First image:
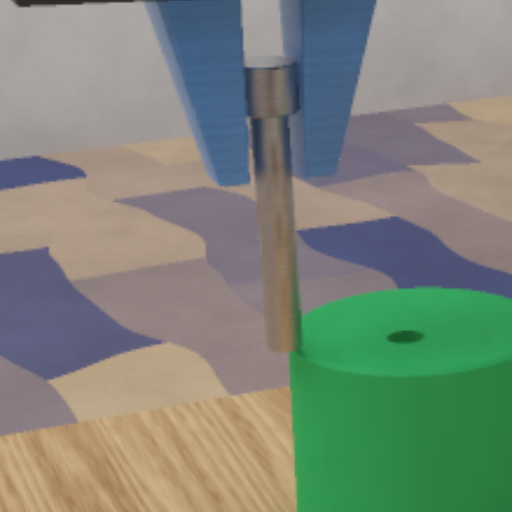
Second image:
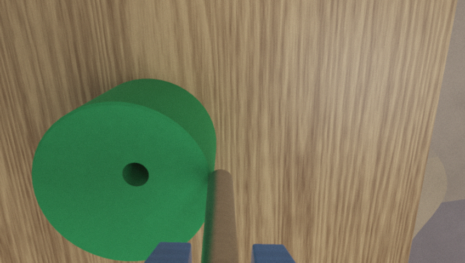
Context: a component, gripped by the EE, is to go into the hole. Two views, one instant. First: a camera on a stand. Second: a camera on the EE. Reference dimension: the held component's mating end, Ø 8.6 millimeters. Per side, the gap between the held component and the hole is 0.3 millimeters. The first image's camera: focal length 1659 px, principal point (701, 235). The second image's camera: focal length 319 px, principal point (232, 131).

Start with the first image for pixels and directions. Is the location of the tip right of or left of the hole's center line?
left

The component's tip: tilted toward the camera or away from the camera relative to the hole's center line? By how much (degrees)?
away, 0.9 deg

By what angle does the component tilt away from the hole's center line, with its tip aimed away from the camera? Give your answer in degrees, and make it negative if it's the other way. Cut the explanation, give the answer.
0.9

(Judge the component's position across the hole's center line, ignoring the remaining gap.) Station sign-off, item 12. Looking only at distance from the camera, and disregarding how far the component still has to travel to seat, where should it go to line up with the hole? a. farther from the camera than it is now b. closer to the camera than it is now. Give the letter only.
a
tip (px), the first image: (284, 345)
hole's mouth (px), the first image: (405, 336)
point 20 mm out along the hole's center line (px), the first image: (403, 261)
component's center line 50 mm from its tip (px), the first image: (271, 146)
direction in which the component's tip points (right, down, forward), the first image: [-0.01, 0.95, 0.30]
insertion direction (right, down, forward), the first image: [-0.02, 0.96, 0.29]
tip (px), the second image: (220, 180)
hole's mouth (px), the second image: (135, 174)
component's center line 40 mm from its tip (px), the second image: (219, 259)
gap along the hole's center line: 2.0 mm
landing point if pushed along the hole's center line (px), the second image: (220, 177)
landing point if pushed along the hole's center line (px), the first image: (285, 353)
